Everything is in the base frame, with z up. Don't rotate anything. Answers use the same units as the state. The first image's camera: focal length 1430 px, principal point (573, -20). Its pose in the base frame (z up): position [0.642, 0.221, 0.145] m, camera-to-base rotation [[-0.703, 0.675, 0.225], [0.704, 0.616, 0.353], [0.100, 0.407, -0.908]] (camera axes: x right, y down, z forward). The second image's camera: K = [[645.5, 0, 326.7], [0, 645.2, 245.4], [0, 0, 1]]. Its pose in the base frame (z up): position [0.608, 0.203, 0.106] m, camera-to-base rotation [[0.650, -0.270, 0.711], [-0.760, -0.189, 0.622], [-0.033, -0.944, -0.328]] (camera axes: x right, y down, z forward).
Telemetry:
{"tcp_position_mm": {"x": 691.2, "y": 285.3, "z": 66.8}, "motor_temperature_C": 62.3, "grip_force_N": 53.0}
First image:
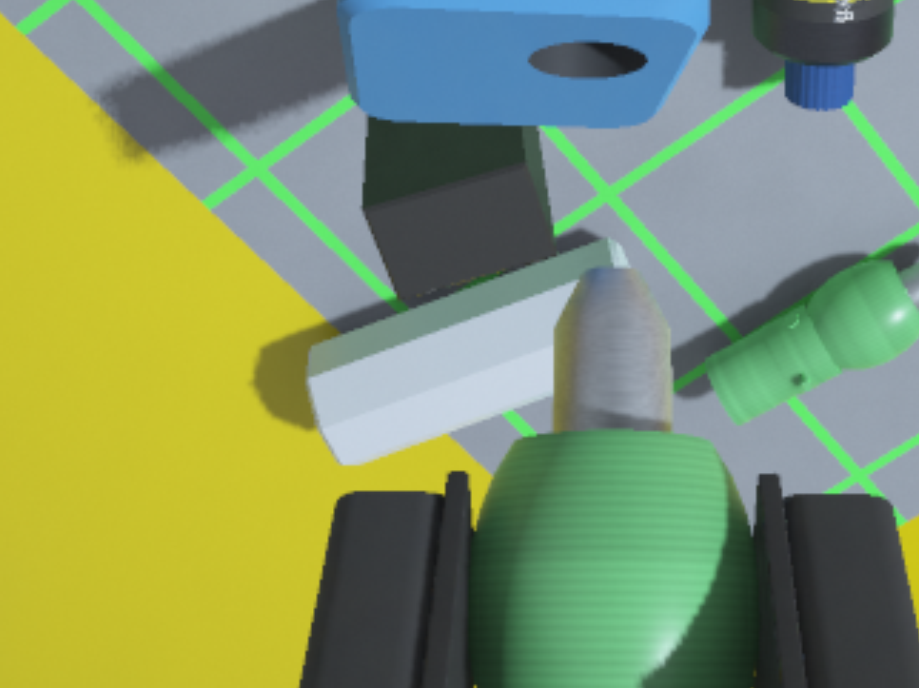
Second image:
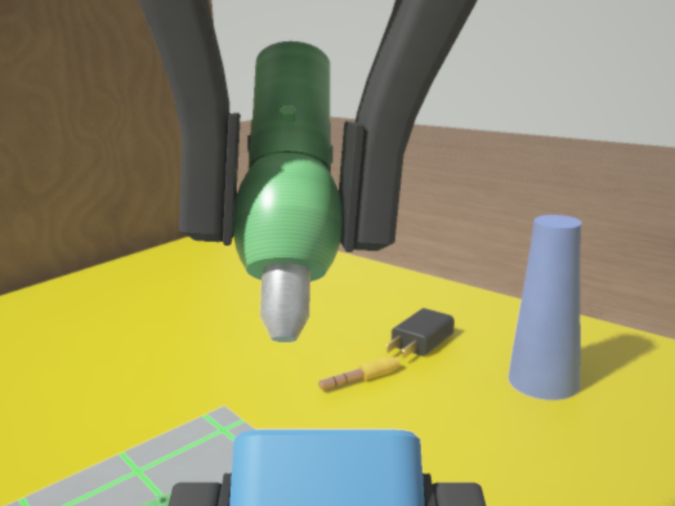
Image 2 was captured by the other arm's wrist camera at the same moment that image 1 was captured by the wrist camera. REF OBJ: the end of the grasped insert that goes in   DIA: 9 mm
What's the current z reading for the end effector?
66.8 mm
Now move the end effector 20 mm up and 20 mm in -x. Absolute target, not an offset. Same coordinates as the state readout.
{"x": 671.2, "y": 285.3, "z": 86.8}
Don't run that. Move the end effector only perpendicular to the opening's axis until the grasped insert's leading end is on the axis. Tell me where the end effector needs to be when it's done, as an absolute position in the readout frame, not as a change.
{"x": 692.5, "y": 283.9, "z": 66.7}
